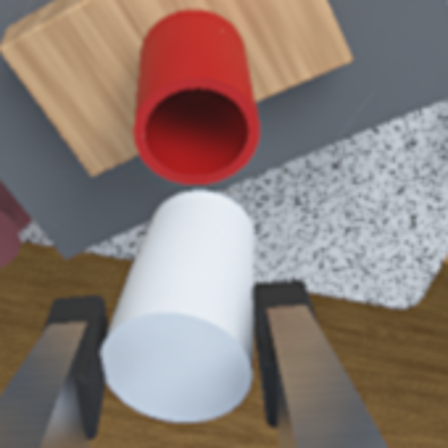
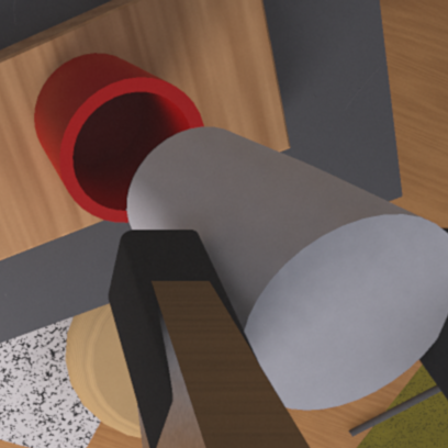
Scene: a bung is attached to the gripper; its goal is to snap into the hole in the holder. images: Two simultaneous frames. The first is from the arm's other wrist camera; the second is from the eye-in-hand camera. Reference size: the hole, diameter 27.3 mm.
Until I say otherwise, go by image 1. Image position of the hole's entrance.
(196, 133)
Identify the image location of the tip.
(202, 235)
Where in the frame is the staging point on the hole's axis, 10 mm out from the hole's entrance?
(197, 153)
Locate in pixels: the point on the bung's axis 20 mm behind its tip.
(191, 291)
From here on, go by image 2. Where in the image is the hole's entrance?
(132, 153)
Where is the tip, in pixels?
(191, 193)
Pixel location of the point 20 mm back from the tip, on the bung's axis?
(251, 241)
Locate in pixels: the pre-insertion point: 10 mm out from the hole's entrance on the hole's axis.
(143, 164)
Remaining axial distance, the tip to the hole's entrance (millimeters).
40 mm
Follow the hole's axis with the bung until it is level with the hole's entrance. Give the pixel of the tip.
(133, 141)
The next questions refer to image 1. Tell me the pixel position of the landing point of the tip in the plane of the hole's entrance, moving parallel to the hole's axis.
(197, 142)
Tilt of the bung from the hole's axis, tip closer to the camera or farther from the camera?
farther
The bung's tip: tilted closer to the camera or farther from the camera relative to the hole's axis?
farther
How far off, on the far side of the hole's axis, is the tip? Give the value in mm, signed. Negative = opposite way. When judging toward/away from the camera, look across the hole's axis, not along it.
3
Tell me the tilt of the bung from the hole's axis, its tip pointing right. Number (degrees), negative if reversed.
8
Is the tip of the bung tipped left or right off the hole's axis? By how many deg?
8° right
